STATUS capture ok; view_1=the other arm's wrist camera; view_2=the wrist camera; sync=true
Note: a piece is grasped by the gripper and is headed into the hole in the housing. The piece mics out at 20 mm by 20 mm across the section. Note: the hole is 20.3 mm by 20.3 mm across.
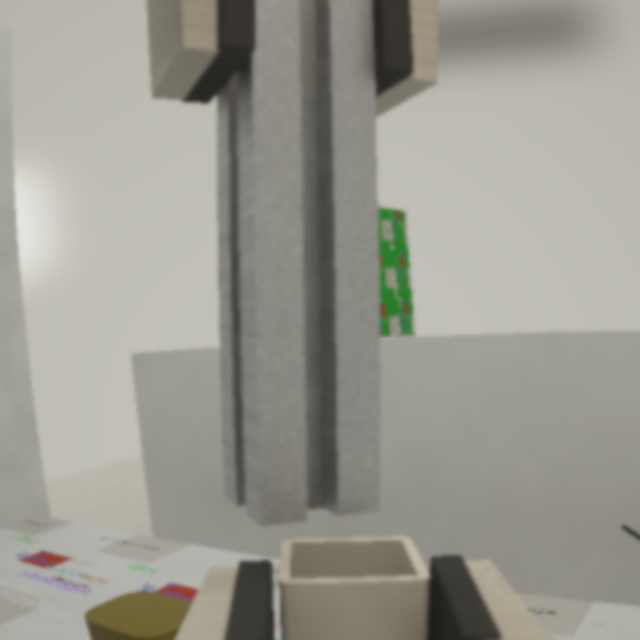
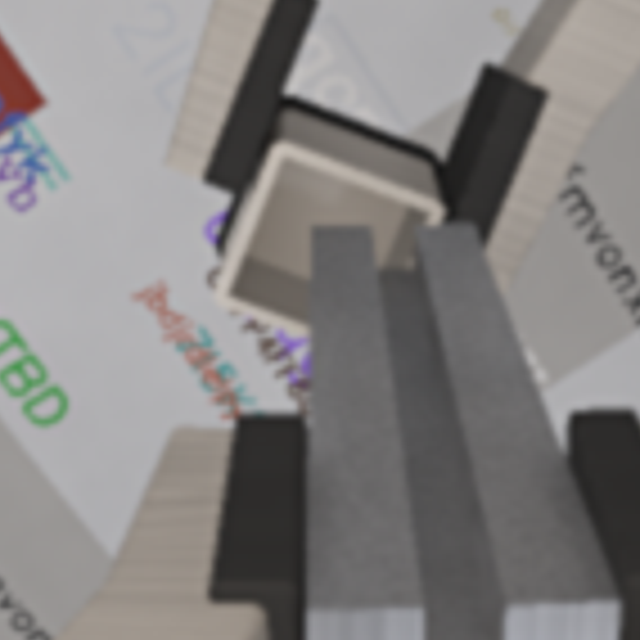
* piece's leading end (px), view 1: (298, 503)
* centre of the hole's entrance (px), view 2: (327, 254)
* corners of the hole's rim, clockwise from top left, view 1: (291, 541), (402, 539), (418, 575), (289, 579)

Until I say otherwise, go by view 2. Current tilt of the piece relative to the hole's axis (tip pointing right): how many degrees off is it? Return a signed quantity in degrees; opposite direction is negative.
-1
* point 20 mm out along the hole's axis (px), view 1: (350, 441)
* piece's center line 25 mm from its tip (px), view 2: (403, 371)
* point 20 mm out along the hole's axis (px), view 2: (327, 304)
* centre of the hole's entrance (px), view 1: (350, 557)
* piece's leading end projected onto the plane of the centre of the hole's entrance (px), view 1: (299, 558)
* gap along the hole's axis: 9.6 mm

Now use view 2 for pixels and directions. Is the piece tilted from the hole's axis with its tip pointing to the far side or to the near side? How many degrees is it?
1° to the far side
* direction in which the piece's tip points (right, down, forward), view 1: [0.02, 0.99, 0.16]

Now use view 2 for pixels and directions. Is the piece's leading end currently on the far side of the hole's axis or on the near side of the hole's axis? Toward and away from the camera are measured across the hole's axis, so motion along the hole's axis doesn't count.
far side

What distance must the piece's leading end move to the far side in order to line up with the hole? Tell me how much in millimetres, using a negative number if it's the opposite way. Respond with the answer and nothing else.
-3.7
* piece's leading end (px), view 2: (392, 302)

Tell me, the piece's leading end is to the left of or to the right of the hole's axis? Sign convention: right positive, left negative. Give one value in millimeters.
7.8

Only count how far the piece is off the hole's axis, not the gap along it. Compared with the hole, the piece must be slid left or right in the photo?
Left
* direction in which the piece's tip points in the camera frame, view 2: [-0.04, -0.19, 0.98]

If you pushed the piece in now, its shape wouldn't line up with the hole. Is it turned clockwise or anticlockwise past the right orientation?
It's turned anticlockwise past it.

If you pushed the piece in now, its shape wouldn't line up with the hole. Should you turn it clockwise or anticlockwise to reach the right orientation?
Turn it clockwise.
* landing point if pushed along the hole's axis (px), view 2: (389, 278)
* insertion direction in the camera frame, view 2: [-0.03, -0.21, 0.98]
